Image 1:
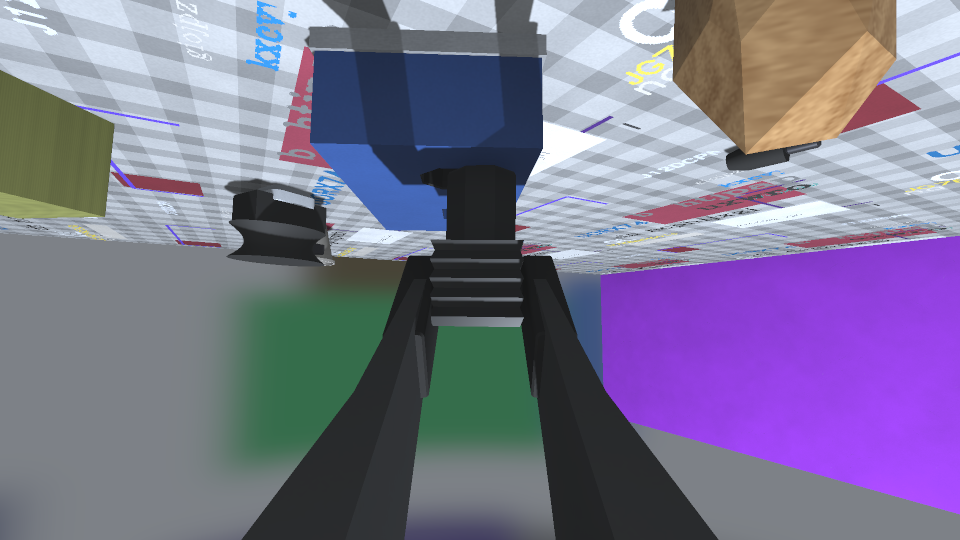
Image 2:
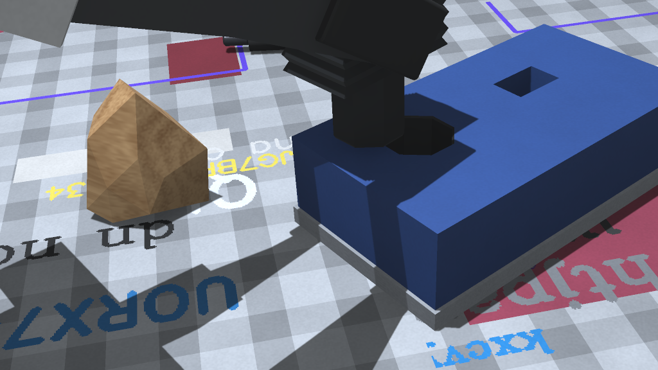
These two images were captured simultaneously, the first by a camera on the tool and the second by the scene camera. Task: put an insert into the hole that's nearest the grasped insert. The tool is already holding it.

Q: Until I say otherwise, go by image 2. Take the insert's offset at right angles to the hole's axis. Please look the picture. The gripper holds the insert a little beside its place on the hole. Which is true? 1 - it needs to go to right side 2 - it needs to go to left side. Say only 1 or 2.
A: 1
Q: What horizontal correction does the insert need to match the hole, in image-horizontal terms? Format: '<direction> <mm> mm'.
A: right 13 mm
